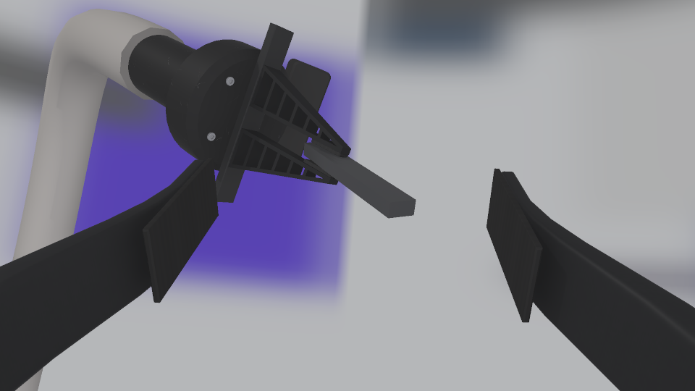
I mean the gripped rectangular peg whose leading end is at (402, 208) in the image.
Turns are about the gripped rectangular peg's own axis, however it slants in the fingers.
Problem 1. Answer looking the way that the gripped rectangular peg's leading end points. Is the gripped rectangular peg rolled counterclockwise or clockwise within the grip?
clockwise
